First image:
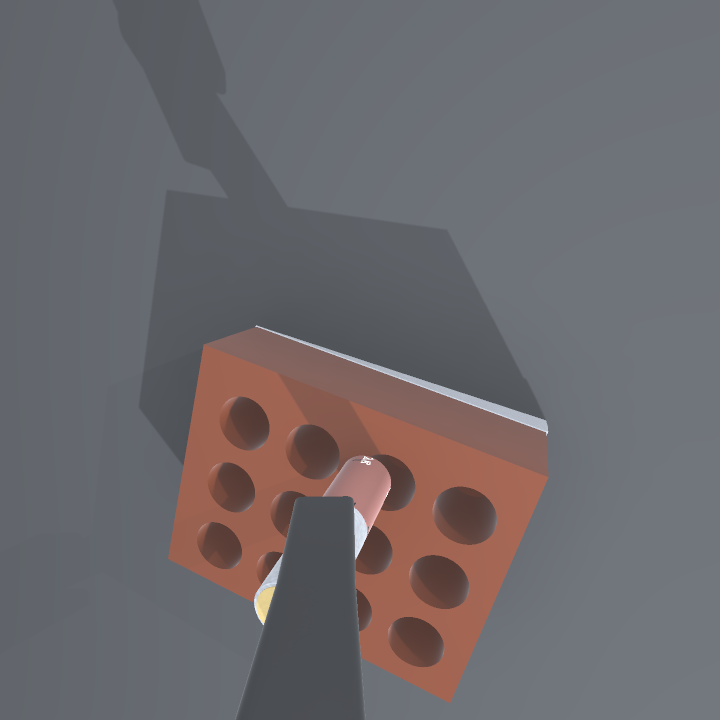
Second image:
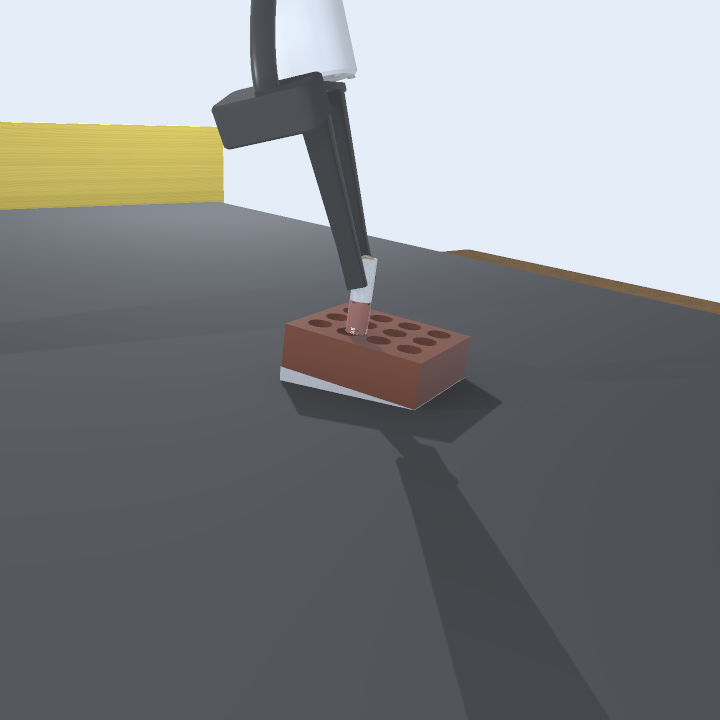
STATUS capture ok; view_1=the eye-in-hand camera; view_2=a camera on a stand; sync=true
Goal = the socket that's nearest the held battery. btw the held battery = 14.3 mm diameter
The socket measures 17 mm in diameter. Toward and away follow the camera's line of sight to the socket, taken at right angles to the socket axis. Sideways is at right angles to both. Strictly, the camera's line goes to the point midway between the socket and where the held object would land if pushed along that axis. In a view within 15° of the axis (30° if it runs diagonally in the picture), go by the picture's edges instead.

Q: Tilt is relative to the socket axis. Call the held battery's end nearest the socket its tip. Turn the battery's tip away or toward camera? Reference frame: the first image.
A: away

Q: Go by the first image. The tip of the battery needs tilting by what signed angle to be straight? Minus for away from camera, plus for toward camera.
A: -4.4°

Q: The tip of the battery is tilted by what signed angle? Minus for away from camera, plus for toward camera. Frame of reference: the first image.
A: +4.4°

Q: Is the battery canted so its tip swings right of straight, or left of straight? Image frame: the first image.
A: Left

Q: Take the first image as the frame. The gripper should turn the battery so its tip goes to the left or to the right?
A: So the tip goes to the right.

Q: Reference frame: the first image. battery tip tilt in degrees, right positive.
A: -2.6

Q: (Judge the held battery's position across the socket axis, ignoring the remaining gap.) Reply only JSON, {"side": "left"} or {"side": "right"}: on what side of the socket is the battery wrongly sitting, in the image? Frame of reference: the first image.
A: {"side": "left"}
